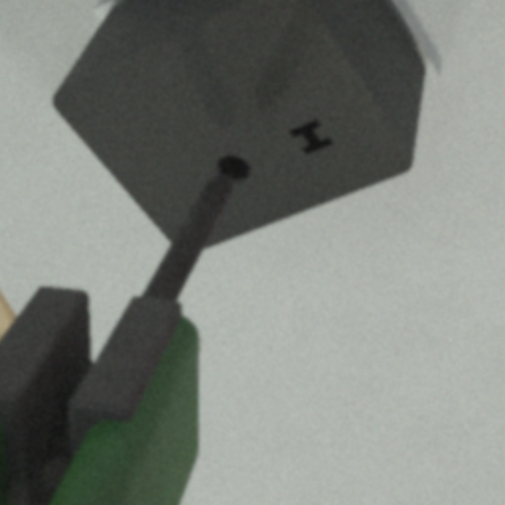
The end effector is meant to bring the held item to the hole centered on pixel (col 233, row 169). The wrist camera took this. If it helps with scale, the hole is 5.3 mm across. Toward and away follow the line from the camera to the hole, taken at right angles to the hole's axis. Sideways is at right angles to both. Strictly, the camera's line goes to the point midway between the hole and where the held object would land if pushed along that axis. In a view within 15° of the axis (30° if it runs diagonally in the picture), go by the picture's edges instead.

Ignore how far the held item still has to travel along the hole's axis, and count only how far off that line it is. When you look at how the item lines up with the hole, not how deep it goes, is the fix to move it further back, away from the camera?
Yes
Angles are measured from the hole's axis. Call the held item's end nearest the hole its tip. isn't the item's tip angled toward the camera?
no
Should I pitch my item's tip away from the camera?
No.
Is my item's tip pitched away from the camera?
Yes.
